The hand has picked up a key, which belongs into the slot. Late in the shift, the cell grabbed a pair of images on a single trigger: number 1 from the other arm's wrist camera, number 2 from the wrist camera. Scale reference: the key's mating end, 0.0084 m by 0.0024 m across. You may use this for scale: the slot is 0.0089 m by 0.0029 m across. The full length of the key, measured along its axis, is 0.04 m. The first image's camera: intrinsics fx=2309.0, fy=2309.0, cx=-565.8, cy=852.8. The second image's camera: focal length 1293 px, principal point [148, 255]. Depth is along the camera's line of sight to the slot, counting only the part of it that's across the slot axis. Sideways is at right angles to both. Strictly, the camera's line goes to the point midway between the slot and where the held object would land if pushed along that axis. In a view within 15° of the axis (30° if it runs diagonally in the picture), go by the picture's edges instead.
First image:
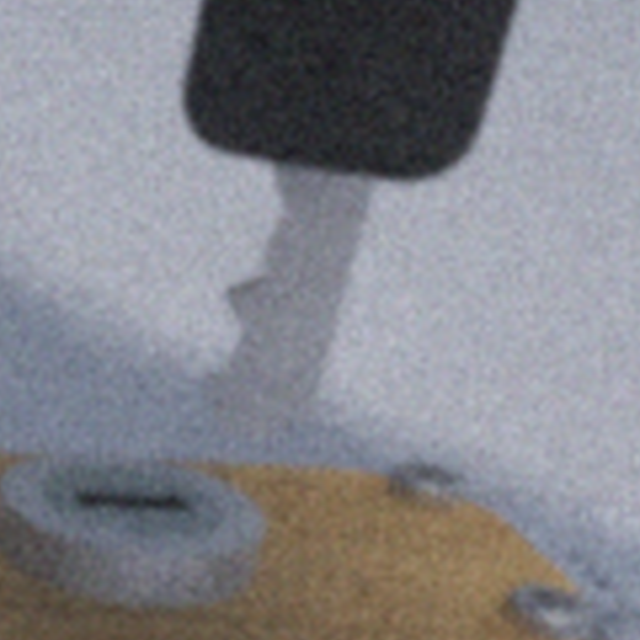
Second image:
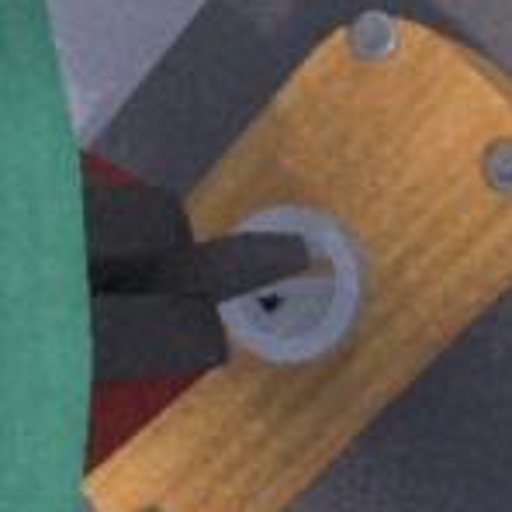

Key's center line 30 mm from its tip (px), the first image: [351, 23]
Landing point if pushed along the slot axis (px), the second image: [337, 277]
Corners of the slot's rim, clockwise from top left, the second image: [299, 252], [313, 268], [269, 315], [255, 299]
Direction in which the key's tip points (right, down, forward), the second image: [0.51, 0.00, 0.86]

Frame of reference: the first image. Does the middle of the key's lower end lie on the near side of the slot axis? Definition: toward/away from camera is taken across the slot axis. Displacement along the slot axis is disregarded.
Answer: Yes

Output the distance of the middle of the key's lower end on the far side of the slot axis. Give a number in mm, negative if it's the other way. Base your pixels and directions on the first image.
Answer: -2.1
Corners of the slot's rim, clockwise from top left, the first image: [71, 492], [181, 497], [192, 512], [80, 506]
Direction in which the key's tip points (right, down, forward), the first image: [-0.05, 0.85, 0.53]
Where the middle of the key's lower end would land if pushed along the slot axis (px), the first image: [223, 528]
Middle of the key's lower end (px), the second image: [313, 277]

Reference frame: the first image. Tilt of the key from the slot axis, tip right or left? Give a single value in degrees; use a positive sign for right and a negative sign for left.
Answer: 0
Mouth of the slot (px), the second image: [284, 284]
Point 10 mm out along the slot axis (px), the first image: [159, 380]

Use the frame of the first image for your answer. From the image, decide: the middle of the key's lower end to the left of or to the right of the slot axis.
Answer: Right

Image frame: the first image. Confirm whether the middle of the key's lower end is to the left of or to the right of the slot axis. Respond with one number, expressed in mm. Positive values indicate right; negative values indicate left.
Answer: +7.2
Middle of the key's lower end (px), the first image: [247, 434]
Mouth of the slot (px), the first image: [131, 501]

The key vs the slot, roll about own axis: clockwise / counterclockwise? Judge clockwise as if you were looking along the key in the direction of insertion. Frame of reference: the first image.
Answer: Clockwise

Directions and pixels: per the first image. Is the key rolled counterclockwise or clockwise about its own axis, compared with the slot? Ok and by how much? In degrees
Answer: Clockwise, 25°
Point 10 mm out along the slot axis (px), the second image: [250, 285]
